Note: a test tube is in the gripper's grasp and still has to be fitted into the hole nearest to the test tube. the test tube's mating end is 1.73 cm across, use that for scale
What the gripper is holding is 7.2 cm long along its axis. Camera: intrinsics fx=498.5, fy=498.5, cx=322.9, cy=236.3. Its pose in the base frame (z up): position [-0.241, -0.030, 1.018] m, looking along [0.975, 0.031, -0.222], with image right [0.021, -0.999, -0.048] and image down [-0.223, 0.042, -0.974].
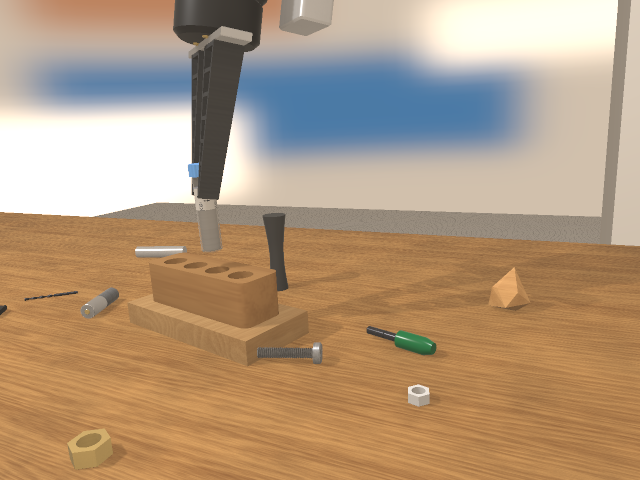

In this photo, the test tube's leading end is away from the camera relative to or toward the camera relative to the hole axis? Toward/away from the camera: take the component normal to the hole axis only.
away
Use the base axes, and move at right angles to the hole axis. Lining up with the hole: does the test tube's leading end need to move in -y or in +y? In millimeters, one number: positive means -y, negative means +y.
4.7
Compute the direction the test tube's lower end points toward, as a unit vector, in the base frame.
[0.03, -0.02, -1.00]
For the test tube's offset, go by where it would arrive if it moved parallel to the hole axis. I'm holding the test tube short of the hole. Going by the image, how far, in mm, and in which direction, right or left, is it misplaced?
2.4 mm, left
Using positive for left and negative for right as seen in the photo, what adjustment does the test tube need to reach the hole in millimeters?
-2.4 mm
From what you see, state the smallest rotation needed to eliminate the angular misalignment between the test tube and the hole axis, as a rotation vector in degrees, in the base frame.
[1, 1, 0]
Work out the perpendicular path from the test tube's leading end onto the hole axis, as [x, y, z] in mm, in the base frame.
[-8.6, -4.7, 0.0]
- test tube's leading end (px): (212, 250)
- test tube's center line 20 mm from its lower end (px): (209, 226)
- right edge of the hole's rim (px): (229, 268)
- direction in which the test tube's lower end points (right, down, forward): [0.07, 0.97, 0.25]
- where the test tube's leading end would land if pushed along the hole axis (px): (213, 267)
